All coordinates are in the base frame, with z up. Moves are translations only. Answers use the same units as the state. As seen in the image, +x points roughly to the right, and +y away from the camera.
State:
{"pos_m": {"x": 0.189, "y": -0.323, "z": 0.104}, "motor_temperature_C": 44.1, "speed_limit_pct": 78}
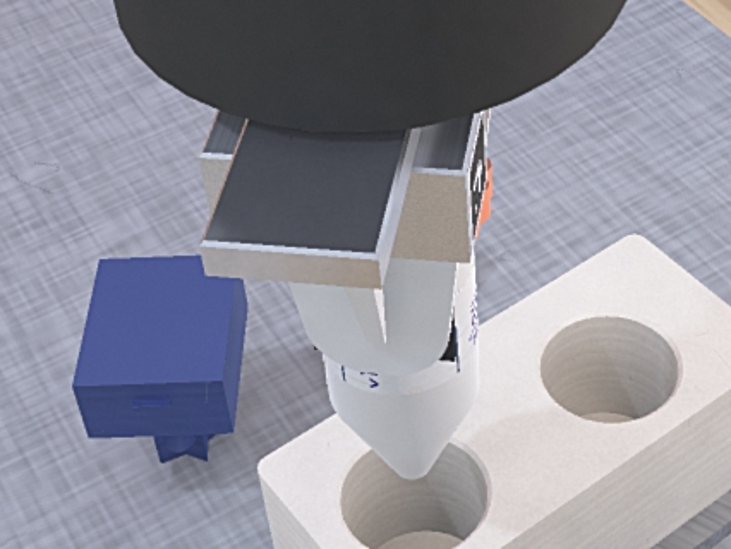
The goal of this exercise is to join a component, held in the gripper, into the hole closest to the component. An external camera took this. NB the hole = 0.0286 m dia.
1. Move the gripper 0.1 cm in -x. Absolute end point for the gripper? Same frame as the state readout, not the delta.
{"x": 0.188, "y": -0.323, "z": 0.104}
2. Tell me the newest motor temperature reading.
44.1 C
